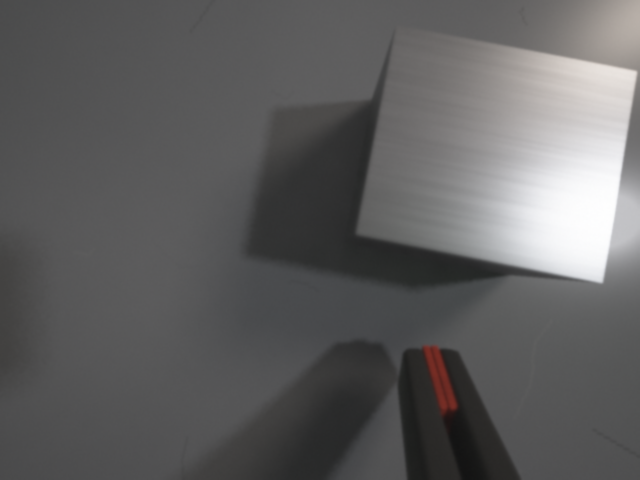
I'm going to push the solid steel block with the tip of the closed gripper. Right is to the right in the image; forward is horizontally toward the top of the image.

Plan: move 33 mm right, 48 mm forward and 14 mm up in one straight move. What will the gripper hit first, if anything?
The solid steel block
